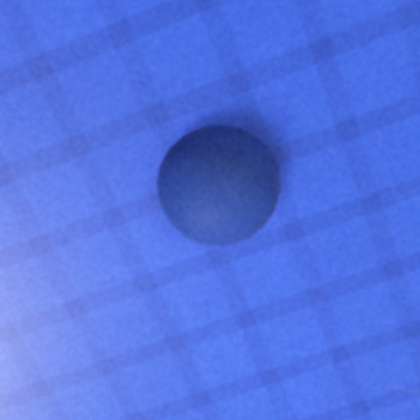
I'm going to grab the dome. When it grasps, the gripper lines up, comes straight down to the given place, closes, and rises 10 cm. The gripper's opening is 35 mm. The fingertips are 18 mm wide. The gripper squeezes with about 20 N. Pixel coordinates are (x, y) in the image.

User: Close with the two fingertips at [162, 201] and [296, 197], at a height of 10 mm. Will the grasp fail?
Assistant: Yes.
